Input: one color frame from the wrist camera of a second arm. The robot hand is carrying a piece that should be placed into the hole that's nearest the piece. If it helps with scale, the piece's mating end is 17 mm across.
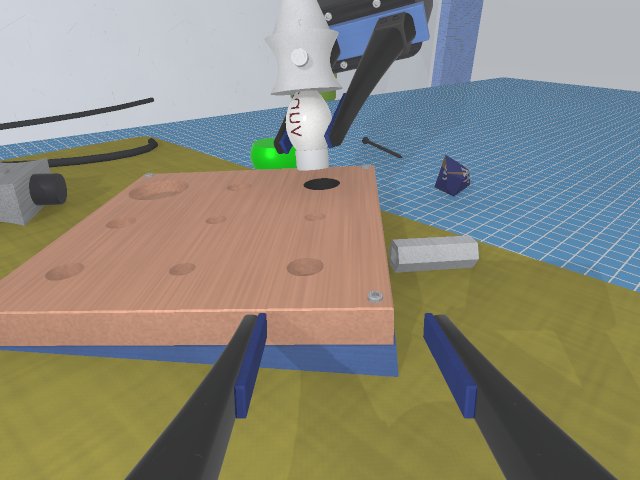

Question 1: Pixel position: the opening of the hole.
[321, 183]

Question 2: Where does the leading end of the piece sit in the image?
[313, 168]

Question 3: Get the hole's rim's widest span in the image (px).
35 px

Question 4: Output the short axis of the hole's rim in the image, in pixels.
11 px

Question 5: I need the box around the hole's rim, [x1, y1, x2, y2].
[304, 178, 339, 189]

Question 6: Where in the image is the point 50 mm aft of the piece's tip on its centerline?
[304, 68]

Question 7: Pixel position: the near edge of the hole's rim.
[322, 189]

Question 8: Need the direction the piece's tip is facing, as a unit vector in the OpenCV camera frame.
[0.08, 0.97, 0.25]

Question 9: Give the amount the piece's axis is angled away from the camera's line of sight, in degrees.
84.7°

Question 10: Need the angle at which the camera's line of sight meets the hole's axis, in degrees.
71.3°

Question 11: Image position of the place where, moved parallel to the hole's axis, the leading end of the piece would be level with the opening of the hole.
[314, 186]

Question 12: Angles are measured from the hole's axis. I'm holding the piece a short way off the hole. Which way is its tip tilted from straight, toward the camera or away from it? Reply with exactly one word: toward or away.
toward

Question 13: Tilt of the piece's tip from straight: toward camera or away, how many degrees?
Toward, 11.4°

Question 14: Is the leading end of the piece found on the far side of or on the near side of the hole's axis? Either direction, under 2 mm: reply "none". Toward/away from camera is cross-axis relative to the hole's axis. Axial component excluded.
Near side

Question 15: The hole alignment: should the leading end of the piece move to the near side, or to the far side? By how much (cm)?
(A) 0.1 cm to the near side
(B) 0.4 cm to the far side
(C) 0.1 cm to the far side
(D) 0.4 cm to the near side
B

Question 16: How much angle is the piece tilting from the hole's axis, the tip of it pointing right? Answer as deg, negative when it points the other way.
1.1
